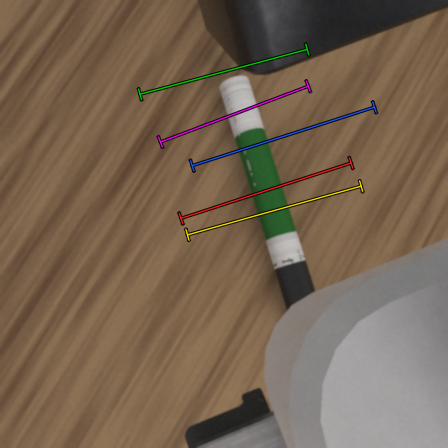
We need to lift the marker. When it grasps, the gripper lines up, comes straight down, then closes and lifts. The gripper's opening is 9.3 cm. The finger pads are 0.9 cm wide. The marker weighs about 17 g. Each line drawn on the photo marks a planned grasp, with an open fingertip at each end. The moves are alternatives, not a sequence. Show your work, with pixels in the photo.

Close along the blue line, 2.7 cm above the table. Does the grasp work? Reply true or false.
Open fingertips: [192, 165] and [374, 107]
Way in: clear.
Between the pads: nothing. They close 1.1 cm short of it.
Answer: false

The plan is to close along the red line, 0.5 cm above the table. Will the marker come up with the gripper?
Open fingertips: [180, 218] and [351, 163]
Way in: clear.
The fingers overlap it by 1.1 cm from their tips.
Width at the pads: 1.5 cm
Once gripped, the pads press on it head-on.
Weight: about 17 g
Center of mass: [272, 208], 1.1 cm horizontally from the middle of where it's gripped
The pads can hold that.
Answer: Yes

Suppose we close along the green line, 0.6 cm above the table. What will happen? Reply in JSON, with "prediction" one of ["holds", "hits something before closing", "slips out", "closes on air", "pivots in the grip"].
Open fingertips: [139, 94] and [307, 49]
Way in: clear.
Between the pads: nothing. They close 0.4 cm to the side of it.
Answer: {"prediction": "closes on air"}
